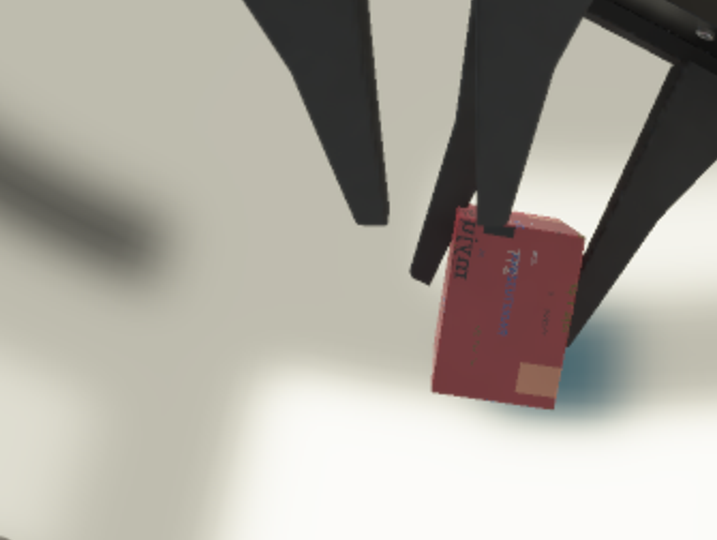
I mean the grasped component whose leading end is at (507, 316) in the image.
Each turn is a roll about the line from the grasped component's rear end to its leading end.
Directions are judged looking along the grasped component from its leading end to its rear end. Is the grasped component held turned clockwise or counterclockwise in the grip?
Counterclockwise
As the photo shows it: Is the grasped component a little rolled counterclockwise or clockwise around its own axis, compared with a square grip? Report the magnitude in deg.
16.5° counterclockwise
